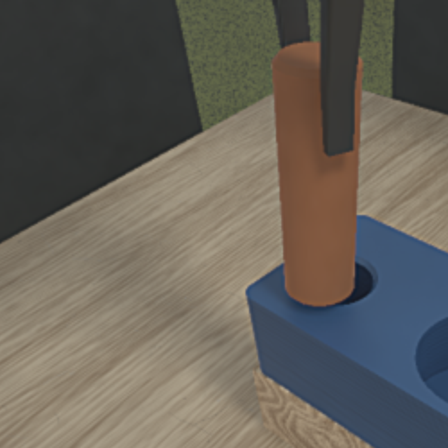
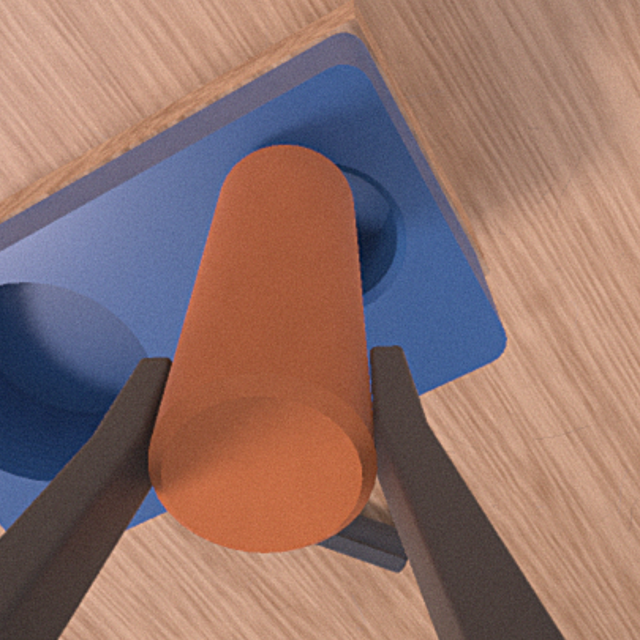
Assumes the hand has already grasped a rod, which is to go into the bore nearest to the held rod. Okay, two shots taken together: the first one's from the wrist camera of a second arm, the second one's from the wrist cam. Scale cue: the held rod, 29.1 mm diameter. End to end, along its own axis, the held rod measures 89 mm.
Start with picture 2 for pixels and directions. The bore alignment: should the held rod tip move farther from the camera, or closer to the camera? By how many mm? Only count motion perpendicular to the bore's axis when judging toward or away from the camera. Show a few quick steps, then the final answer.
Picture 2: tip at (286, 205), bore at (324, 242)
Picture 1: tip at (319, 288), bore at (335, 278)
Let g be the gap along the axis, d the offset away from picture 2's camera, and s the offset to the right in picture 2
s ≈ -9.2 mm
In picture 2 it looks -7.5 mm out along the axis: 0.37 g + 0.93 d + 0.06 s = -7.5
In picture 1 it looks -3.7 mm out along the axis: 0.79 g + 0.11 d + 0.6 s = -3.7
Solving: g = 3.5 mm, d = -8.9 mm
So: farther, 8.9 mm
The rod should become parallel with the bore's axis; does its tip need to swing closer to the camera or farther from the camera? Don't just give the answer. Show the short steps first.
Tip at (286, 205)
50 mm back along its center line: (276, 322)
If it were straight, that would be at (267, 305)
The difference has a component of 16.2 px farther from the camera
At about 5.43 px/mm, that's 16.2 / 5.43 = 3.0 mm
Its back end leans asin(3.0 / 50) = 3° that way, so its tip points closer to the camera
So: farther
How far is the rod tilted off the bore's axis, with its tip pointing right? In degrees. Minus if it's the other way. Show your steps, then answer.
Tip at (286, 205)
50 mm back along its center line: (276, 322)
If it were straight, that would be at (267, 305)
The difference has a component of 10.2 px right
At about 6.09 px/mm, that's 10.2 / 6.09 = 1.7 mm
Its back end leans asin(1.7 / 50) = 2° that way, so its tip points left
So: -2
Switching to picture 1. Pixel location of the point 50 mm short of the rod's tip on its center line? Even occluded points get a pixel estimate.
(318, 173)
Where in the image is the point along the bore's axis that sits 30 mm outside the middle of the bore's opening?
(332, 217)
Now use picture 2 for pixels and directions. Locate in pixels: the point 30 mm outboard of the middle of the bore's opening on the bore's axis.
(321, 299)
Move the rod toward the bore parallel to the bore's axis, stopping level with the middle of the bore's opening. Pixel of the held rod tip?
(287, 200)
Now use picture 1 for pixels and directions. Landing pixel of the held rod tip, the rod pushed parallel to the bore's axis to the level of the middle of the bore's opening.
(320, 294)
